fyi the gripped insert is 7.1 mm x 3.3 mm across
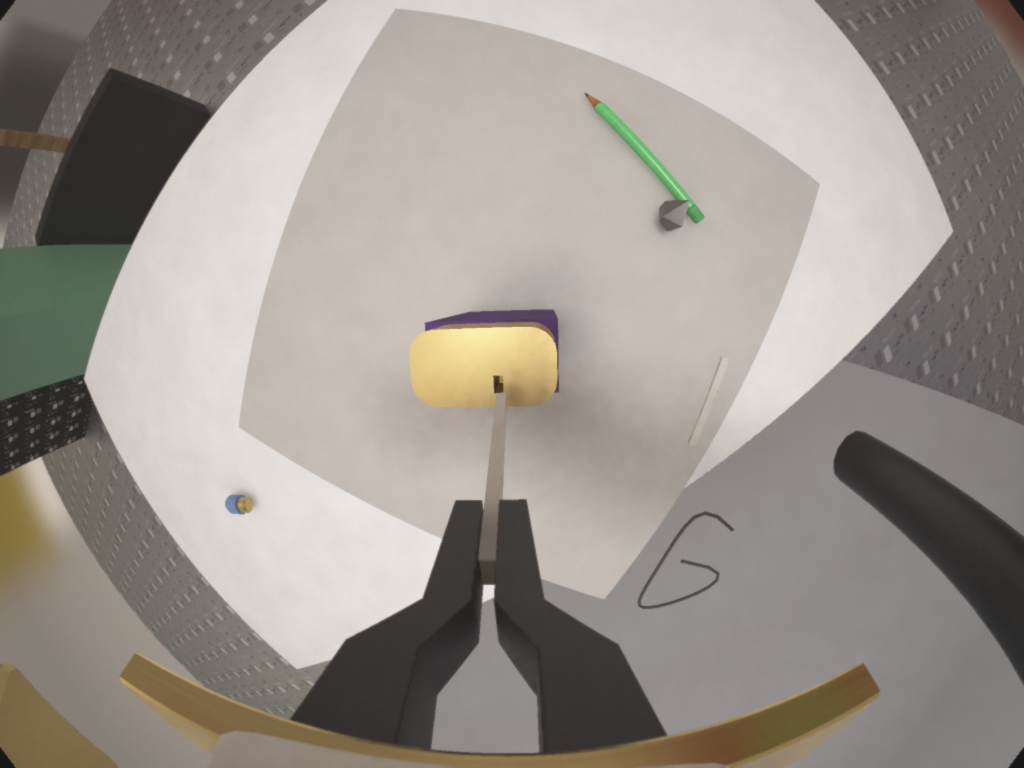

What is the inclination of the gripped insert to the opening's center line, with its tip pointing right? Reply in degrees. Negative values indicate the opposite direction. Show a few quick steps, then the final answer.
Tip at [501, 401]
50 mm back along its center line: [495, 476]
If it were straight, that would be at [478, 456]
The difference has a component of 16.6 px right
At about 3.99 px/mm, that's 16.6 / 3.99 = 4.2 mm
Its tail end leans asin(4.2 / 50) = 5° that way, so its tip points left
=> -5
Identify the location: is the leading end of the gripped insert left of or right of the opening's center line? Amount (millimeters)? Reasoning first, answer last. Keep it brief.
Tip at [501, 401], opening at [498, 384]
Gap along the axis ≈ 26.4 mm
Pushed straight in, it lands at [508, 385]
Its miss has a component of 9.9 px right
Scale that way ≈ 2.3 px/mm
Offset = 9.9 / 2.3 = 4.3 mm
=> Right, 4.3 mm
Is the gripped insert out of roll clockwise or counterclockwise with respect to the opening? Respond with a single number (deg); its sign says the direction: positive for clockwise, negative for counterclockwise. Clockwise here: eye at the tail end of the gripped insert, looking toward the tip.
0
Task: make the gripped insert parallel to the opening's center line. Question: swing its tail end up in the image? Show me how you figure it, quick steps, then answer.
Tip at [501, 401]
50 mm back along its center line: [495, 476]
If it were straight, that would be at [478, 456]
The difference has a component of 20.4 px down in the image
At about 3.62 px/mm, that's 20.4 / 3.62 = 5.6 mm
Its tail end leans asin(5.6 / 50) = 6° that way, so its tip points up in the image
=> Yes
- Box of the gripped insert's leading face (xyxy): [496, 392, 506, 410]
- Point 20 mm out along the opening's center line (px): [492, 396]
